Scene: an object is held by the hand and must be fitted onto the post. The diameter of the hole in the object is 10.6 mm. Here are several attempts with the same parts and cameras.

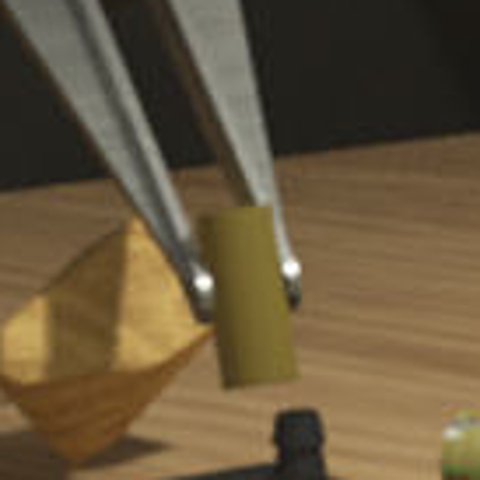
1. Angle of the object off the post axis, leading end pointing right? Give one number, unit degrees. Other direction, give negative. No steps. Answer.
7
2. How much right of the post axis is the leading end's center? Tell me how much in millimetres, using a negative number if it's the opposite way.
-6
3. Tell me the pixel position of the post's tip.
(297, 412)
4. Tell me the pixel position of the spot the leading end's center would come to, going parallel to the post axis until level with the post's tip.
(262, 412)

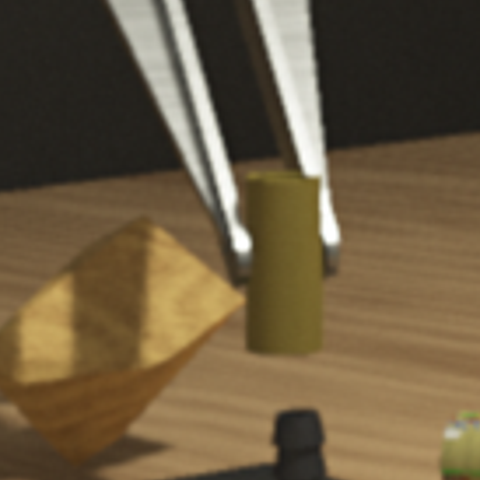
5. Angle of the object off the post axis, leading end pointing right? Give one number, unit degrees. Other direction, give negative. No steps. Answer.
-3
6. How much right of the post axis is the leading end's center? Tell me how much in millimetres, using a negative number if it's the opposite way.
-2
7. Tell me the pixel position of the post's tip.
(297, 412)
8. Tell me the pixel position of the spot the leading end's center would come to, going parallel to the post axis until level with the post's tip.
(286, 406)

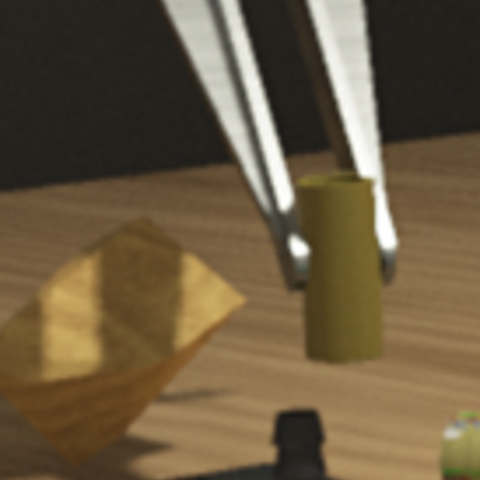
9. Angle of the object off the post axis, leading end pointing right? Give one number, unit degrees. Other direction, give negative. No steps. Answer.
0
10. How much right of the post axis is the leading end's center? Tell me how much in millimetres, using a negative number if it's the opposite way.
9
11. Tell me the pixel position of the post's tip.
(297, 412)
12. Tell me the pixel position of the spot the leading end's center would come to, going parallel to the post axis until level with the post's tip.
(347, 413)

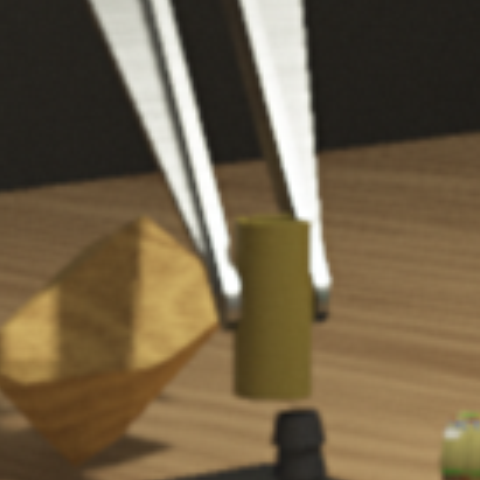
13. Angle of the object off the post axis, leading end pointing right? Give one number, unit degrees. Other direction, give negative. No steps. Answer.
-3
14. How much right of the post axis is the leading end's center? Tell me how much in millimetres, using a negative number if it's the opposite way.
-4
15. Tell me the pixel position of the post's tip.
(297, 412)
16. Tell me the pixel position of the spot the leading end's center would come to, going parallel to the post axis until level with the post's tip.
(273, 412)

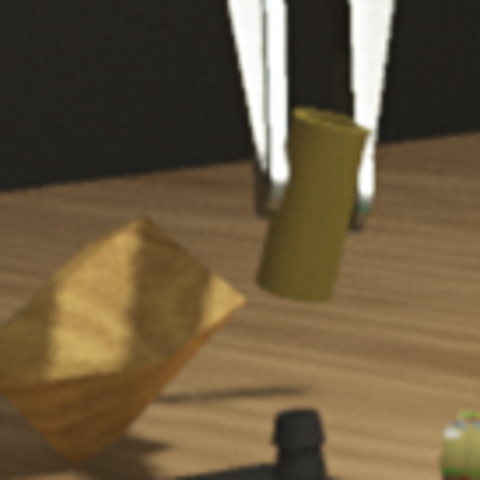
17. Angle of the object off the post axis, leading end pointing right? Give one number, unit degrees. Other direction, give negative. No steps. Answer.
-15
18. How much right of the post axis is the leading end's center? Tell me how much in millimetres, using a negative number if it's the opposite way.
0
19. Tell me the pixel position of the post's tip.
(297, 412)
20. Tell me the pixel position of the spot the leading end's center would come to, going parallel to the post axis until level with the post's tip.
(298, 413)

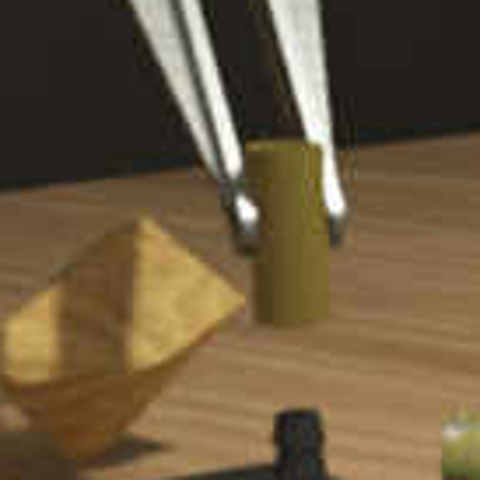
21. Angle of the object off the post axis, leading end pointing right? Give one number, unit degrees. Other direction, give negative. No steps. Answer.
0
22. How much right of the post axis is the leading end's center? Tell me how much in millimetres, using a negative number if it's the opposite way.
0
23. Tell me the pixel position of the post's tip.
(297, 412)
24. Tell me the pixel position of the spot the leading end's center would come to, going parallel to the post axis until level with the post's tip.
(297, 412)

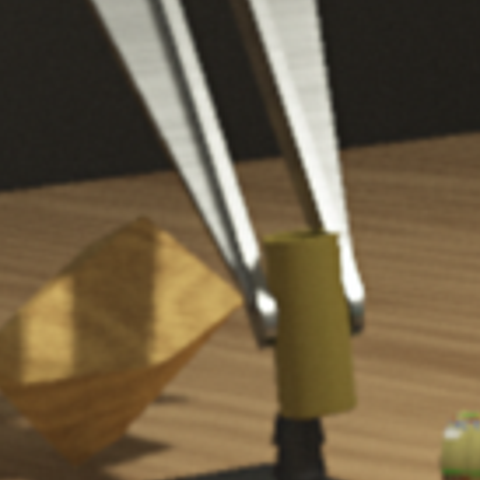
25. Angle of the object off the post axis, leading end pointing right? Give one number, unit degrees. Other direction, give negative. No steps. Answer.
3
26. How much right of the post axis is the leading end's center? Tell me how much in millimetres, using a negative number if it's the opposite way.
4
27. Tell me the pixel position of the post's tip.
(297, 412)
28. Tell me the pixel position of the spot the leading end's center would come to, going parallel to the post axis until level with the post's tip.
(318, 412)

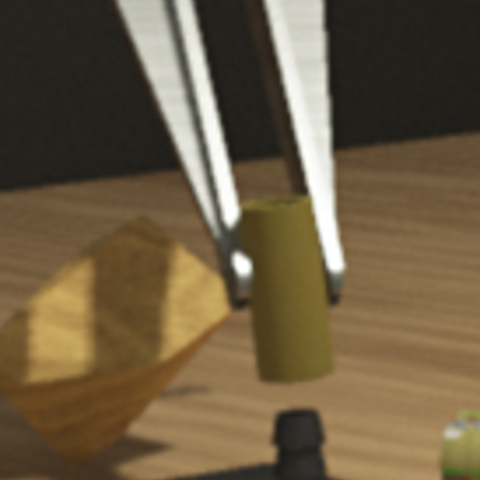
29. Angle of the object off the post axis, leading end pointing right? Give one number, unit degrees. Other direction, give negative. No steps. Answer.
4
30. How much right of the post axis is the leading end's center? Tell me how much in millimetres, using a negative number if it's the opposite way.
0
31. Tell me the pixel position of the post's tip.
(297, 412)
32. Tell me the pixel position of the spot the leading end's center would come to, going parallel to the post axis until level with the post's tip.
(298, 407)
